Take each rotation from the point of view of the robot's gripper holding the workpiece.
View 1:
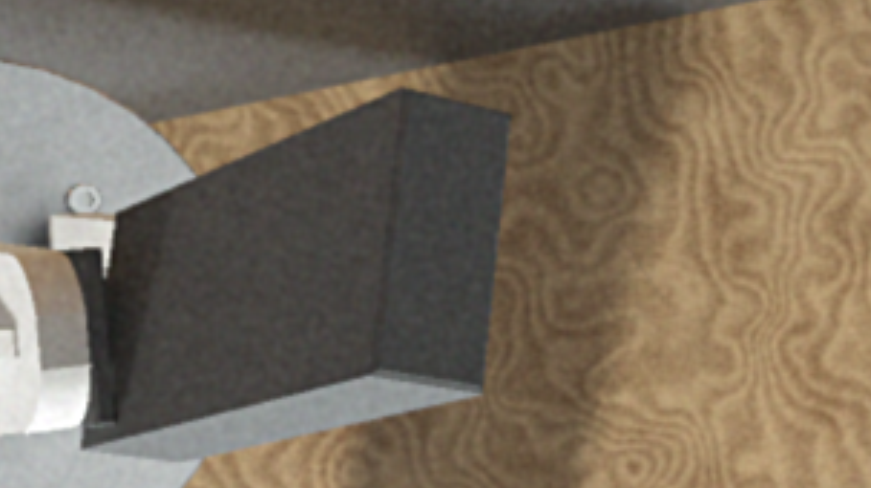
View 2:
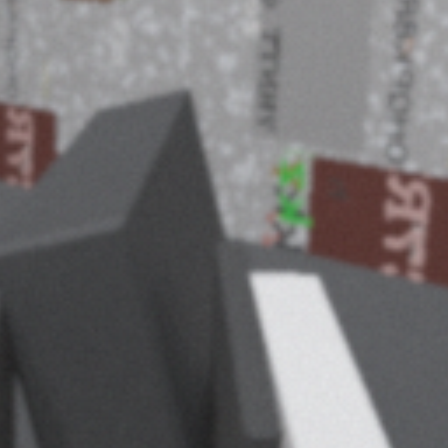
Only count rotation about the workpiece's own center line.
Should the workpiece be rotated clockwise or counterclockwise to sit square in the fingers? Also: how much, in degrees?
clockwise, 15°

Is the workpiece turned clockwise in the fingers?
no
